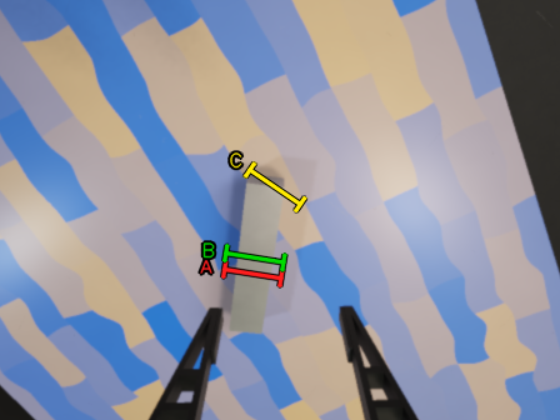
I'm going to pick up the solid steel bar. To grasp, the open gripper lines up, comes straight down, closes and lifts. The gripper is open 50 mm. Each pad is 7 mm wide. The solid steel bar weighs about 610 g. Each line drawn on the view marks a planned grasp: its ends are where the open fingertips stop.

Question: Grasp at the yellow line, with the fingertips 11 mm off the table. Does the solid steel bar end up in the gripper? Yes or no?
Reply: No
